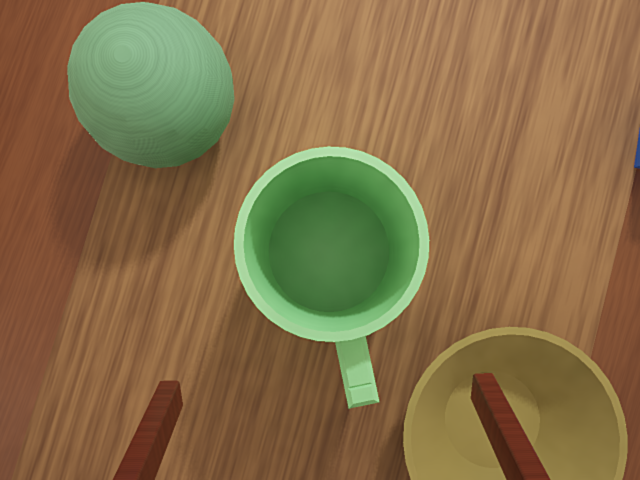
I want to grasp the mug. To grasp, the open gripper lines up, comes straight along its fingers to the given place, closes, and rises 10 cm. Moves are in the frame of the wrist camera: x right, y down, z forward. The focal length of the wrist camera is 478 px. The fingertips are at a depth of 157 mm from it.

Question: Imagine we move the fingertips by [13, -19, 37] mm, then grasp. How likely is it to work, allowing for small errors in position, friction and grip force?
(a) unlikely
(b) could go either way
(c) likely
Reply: c

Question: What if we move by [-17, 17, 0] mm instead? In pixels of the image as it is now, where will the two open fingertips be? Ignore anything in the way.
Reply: [128, 445] and [418, 439]

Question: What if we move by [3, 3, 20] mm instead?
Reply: [206, 384] and [463, 378]

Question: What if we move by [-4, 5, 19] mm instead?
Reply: [186, 390] and [444, 384]
